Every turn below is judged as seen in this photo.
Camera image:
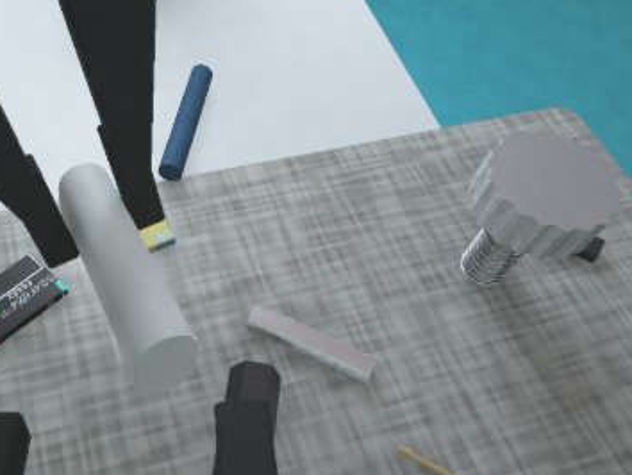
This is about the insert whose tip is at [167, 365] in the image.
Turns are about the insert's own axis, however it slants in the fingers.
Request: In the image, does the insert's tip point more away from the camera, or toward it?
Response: Toward

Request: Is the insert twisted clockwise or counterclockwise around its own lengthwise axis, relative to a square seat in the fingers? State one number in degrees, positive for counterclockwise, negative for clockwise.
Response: -14.8
